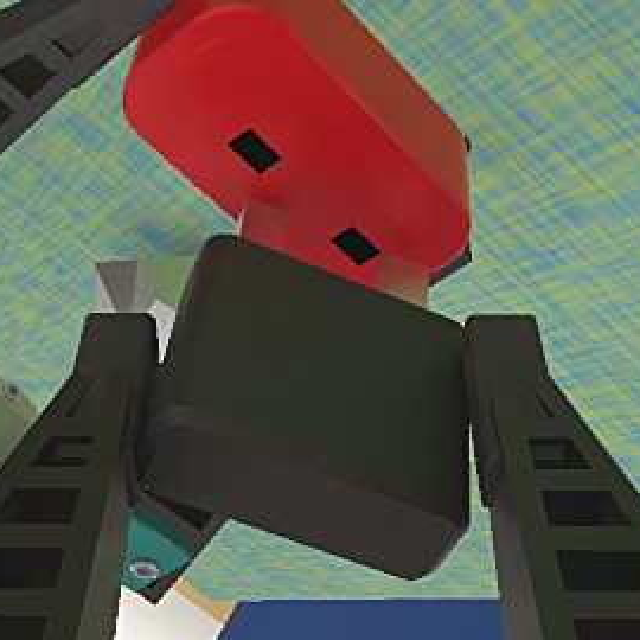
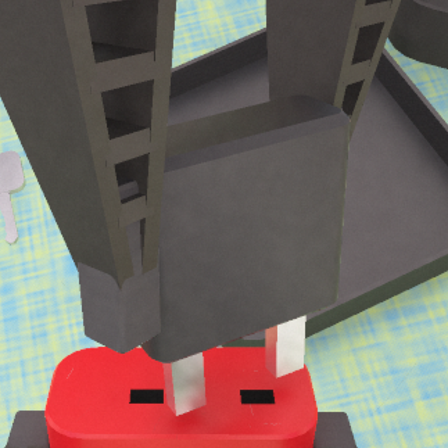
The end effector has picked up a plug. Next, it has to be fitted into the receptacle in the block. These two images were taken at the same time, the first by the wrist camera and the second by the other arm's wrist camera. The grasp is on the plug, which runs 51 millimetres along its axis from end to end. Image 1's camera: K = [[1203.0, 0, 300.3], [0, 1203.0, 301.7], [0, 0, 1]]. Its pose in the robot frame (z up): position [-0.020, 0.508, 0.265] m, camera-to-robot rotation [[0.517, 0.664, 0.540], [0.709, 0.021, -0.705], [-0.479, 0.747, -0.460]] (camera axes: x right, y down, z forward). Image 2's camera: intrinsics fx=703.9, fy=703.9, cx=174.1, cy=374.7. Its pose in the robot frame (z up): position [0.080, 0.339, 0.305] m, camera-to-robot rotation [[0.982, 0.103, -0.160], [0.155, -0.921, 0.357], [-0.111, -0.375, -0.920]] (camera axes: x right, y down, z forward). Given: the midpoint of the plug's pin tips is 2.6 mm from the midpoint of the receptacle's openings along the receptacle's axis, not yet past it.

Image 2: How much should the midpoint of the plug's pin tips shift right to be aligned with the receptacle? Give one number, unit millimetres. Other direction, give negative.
-7
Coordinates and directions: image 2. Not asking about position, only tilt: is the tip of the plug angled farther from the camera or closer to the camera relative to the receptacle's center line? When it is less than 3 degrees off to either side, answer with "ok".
ok
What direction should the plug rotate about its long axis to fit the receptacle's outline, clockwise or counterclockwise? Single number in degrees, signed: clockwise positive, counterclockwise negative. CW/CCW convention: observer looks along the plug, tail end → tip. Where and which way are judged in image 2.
26
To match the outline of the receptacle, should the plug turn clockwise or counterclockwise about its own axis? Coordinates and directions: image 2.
clockwise
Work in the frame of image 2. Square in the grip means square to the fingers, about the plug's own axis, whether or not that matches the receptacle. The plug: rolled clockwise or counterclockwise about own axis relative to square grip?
clockwise
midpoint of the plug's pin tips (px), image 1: [334, 241]
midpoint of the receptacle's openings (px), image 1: [306, 200]
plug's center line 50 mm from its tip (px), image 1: [301, 498]
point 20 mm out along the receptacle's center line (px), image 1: [297, 293]
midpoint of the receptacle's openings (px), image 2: [201, 396]
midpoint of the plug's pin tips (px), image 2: [236, 387]
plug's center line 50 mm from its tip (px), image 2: [228, 133]
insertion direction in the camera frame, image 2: [0.00, 0.77, 0.63]
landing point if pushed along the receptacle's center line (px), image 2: [236, 397]
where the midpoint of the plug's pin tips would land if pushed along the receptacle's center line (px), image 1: [335, 230]
